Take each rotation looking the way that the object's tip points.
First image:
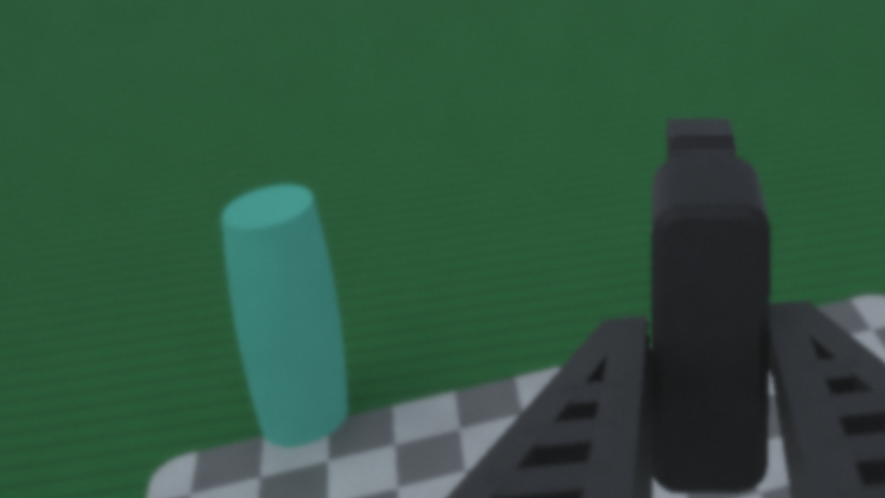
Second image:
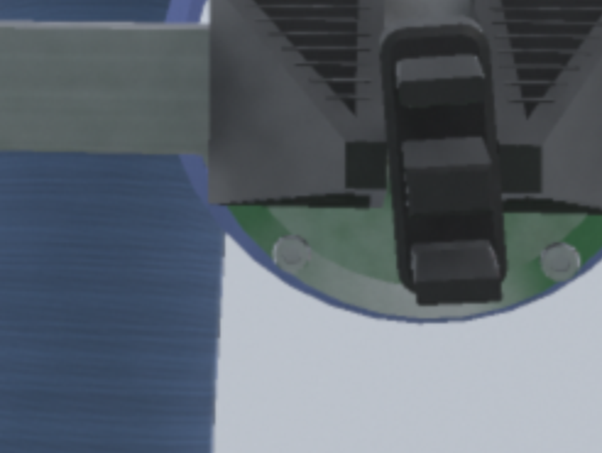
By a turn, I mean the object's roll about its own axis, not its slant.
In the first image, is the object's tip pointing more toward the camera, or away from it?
Away
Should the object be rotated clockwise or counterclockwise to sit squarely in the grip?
Counterclockwise
